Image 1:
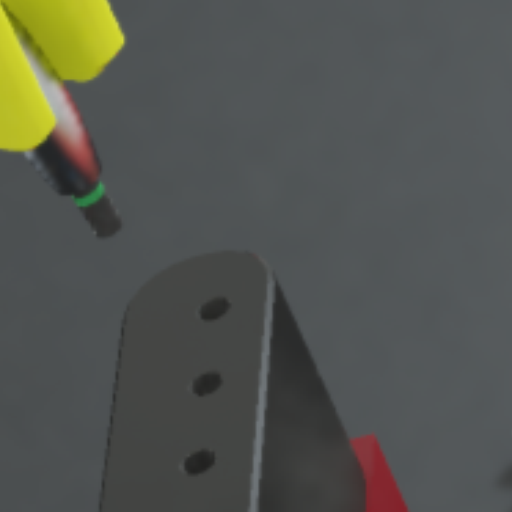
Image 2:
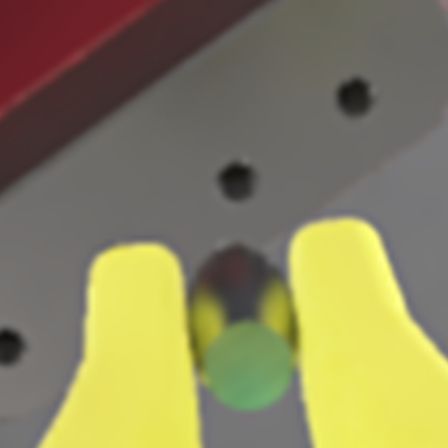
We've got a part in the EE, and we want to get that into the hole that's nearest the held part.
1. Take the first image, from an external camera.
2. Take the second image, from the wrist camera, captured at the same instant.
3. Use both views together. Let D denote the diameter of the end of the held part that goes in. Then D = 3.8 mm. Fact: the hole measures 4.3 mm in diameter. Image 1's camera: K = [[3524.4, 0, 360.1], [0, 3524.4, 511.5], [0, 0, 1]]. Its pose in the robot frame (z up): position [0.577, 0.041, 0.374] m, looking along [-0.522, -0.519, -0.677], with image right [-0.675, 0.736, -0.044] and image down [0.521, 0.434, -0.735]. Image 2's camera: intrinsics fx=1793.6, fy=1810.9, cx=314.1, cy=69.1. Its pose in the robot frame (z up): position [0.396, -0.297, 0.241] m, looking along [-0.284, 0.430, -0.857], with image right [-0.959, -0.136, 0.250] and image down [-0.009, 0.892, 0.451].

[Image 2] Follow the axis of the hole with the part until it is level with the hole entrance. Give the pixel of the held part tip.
(219, 168)

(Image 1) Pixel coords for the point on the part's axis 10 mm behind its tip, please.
(70, 164)

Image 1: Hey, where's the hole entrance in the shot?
(206, 383)

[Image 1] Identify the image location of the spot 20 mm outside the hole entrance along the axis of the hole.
(148, 263)

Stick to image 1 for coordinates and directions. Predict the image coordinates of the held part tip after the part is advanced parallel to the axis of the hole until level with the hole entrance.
(188, 390)

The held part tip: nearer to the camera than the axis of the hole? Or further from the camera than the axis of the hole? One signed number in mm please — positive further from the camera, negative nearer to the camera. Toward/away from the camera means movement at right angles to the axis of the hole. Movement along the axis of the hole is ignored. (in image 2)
-1.8

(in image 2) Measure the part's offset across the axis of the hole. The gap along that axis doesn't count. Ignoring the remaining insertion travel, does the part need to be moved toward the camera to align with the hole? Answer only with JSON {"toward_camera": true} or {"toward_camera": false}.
{"toward_camera": false}

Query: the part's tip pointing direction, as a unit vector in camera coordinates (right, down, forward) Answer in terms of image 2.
[-0.08, -0.12, 0.99]

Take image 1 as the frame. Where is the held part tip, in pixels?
(109, 228)

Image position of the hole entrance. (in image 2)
(237, 182)

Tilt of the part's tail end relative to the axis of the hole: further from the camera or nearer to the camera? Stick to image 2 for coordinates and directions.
Nearer

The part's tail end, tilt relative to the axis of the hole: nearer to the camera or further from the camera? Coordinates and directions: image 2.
Nearer

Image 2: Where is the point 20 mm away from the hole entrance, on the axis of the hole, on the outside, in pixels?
(248, 250)

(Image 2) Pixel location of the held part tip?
(232, 260)

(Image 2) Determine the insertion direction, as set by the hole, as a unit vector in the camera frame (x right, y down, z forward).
[-0.09, -0.24, 0.97]

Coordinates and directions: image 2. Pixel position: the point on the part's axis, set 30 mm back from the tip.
(247, 356)

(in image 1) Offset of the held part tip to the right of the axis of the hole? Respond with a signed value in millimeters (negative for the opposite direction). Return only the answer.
-2.3

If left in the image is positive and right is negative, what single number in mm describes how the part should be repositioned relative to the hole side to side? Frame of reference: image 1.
-2.3 mm

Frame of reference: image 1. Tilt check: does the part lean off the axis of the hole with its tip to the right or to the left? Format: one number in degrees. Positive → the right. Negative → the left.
4.9

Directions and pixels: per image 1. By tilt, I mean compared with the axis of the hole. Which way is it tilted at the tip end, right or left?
right
